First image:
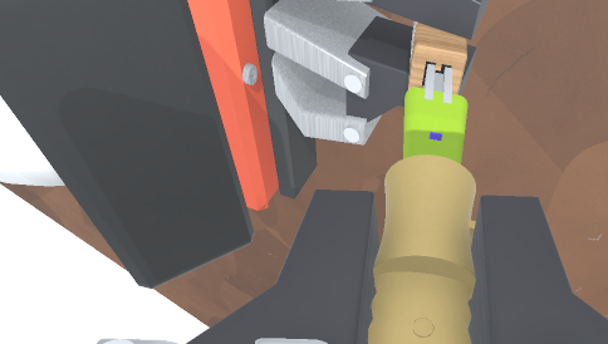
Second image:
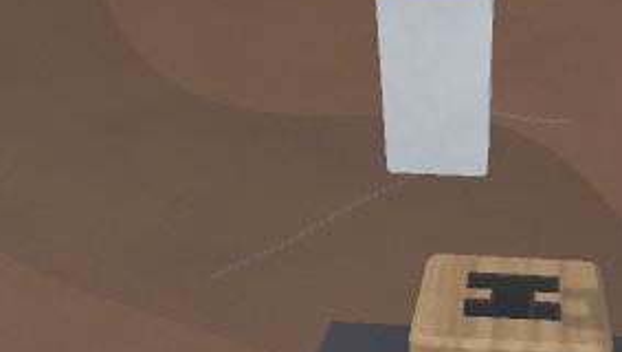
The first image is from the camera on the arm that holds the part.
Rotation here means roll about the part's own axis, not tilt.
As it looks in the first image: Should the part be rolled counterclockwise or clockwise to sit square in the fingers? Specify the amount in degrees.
counterclockwise, 7 degrees
